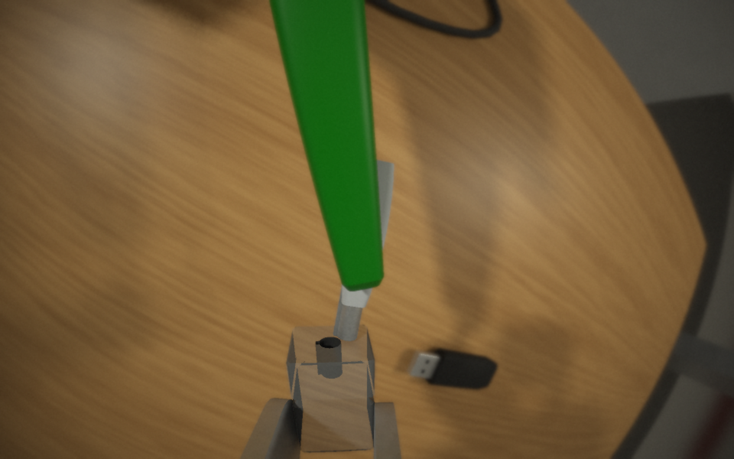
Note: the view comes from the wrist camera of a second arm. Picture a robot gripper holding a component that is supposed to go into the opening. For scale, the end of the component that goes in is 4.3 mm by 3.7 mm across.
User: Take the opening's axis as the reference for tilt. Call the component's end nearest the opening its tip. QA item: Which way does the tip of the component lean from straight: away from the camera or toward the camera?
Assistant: The tip leans 3° toward the camera.
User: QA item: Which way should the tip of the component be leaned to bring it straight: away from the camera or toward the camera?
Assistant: The tip should be leaned 3° away from the camera.
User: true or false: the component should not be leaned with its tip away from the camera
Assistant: false
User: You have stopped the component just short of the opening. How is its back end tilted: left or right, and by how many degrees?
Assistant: Right, 11°
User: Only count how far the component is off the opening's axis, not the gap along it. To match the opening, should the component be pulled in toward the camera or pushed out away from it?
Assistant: Pulled in
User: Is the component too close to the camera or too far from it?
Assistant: Too far
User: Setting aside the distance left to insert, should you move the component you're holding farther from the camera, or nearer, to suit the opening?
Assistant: Nearer
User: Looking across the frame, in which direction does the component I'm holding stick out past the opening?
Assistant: To the right.
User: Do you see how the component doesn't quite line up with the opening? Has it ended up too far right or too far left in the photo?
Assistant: It's ended up too far right.
